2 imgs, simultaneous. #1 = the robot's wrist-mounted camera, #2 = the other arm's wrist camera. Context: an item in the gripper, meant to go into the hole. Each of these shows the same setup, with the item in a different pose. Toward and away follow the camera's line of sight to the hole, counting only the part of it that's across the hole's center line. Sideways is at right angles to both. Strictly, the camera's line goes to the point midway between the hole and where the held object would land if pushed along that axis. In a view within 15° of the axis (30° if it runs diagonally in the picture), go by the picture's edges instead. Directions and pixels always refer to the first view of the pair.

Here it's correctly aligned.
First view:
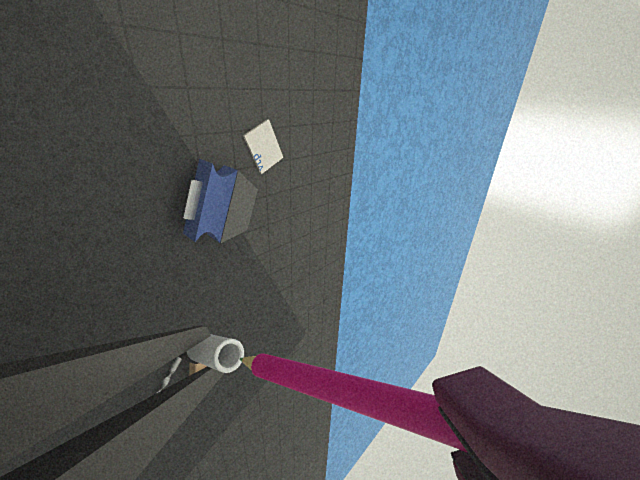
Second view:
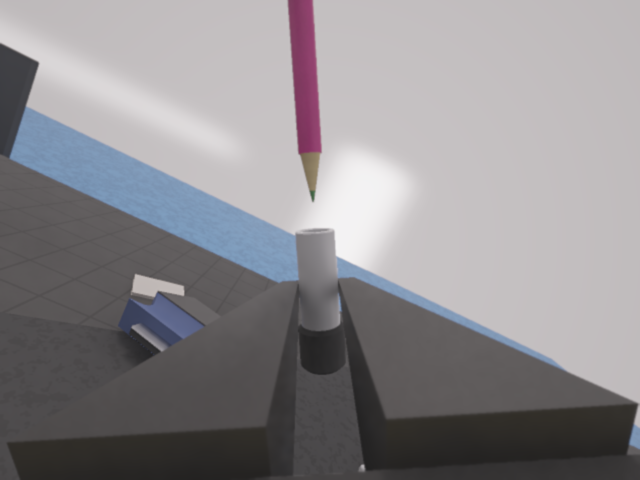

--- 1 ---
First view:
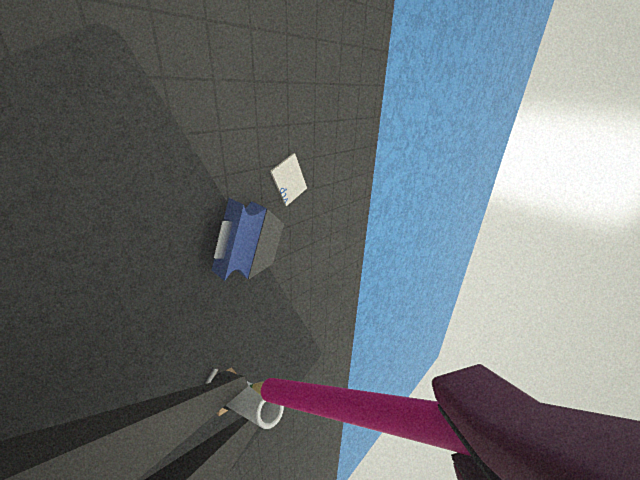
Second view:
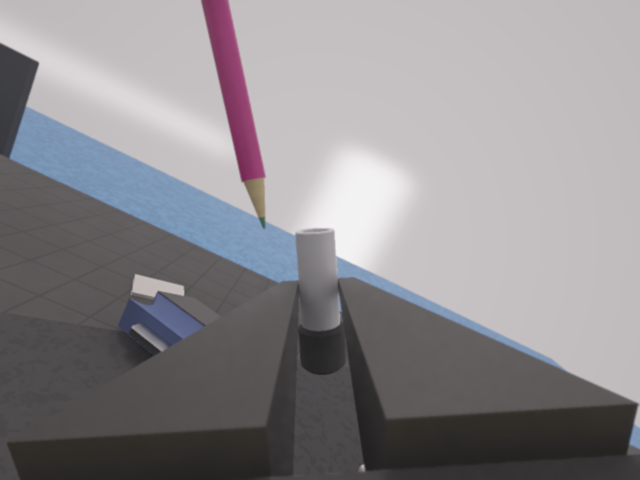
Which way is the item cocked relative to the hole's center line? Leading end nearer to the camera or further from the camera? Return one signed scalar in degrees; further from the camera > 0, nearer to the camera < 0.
6
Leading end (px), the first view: (250, 385)
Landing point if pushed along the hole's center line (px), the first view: (248, 384)

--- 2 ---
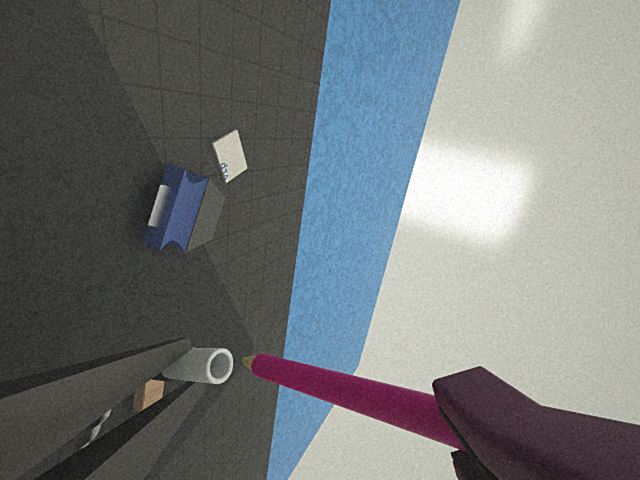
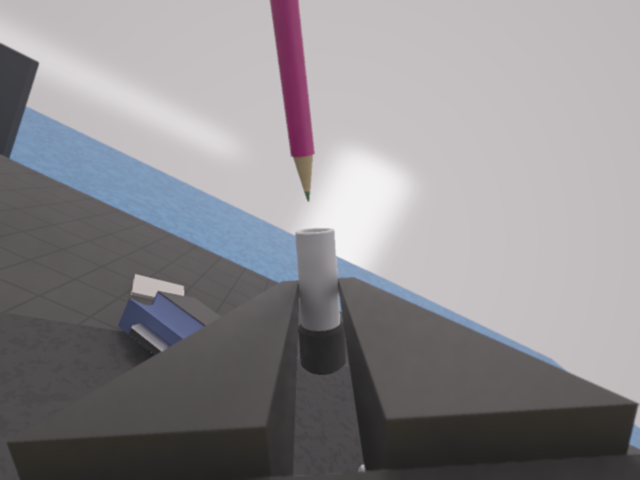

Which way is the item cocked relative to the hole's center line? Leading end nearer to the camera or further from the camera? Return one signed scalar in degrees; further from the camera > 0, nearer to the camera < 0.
13
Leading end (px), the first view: (240, 358)
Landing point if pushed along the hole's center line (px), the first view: (224, 358)
